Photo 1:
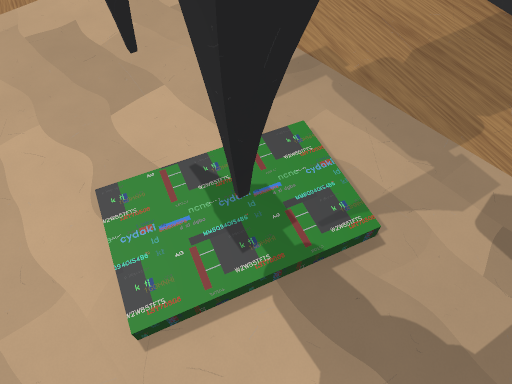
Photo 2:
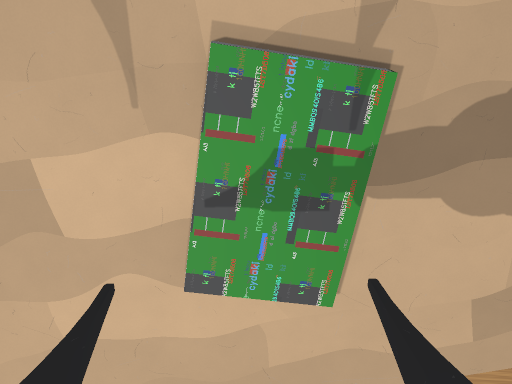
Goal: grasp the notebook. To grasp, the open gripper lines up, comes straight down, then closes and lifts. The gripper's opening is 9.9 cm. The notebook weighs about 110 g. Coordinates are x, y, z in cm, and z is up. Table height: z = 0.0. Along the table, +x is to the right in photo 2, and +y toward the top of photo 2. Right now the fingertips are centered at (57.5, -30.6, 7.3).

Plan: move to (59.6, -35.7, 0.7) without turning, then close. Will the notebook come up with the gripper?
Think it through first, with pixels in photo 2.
Open fingertips: (193, 290) and (364, 287)
Their height above the table: 0.7 cm
Way in: a finger hits the notebook at (192, 292).
Answer: No.
